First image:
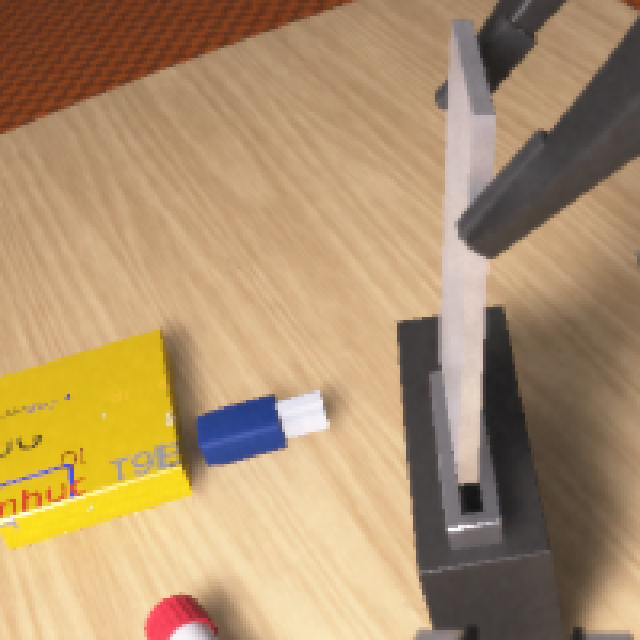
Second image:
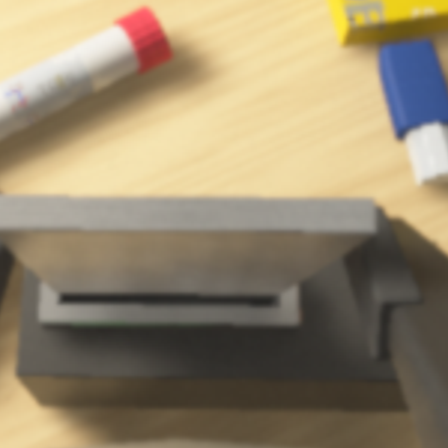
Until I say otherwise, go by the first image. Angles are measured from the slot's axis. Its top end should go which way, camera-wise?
Toward the camera.

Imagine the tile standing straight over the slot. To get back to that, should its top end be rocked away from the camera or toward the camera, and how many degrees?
Toward the camera, 2 degrees.

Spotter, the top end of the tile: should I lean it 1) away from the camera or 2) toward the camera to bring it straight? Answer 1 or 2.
2

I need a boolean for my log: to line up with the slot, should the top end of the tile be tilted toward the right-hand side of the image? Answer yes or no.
no

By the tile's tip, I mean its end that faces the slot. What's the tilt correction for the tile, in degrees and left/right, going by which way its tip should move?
9° right

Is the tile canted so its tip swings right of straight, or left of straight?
Left
